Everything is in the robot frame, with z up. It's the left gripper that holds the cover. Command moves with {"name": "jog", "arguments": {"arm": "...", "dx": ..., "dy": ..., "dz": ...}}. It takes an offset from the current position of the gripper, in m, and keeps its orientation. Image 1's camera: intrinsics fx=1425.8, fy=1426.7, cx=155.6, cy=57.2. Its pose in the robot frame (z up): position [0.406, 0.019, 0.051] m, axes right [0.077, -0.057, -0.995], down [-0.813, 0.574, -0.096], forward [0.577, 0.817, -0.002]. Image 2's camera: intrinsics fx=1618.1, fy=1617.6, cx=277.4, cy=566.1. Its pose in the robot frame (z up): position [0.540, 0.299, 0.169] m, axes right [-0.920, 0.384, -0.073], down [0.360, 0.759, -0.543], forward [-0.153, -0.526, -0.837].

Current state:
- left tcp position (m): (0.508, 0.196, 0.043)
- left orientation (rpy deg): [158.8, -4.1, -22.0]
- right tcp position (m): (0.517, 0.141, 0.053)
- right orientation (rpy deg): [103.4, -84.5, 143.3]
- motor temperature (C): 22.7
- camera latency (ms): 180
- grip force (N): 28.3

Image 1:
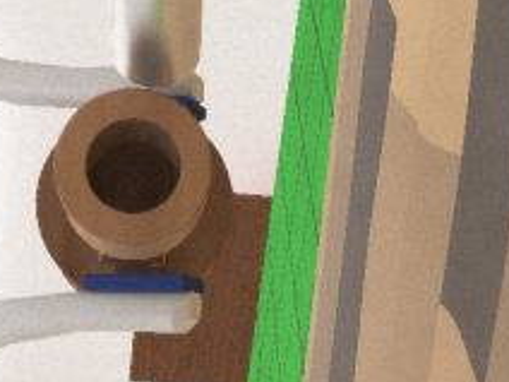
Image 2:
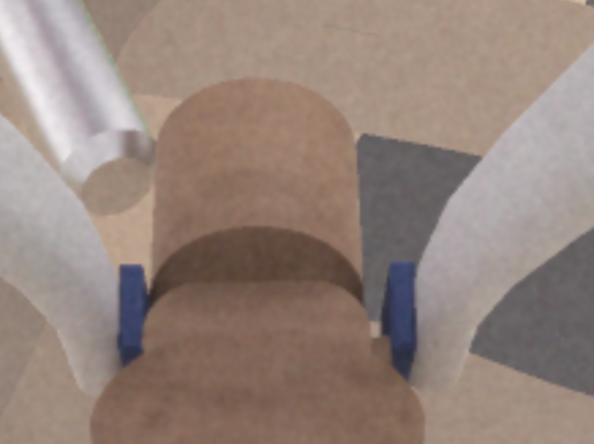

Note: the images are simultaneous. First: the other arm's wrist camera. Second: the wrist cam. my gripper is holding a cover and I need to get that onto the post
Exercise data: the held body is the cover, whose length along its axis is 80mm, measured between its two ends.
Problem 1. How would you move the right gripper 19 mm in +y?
{"name": "jog", "arguments": {"arm": "right", "dx": 0.000, "dy": 0.019, "dz": 0.000}}
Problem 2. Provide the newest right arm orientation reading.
[103.4, -84.5, 143.3]
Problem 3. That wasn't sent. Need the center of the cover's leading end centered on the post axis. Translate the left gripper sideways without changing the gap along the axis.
{"name": "jog", "arguments": {"arm": "left", "dx": 0.014, "dy": 0.000, "dz": -0.002}}
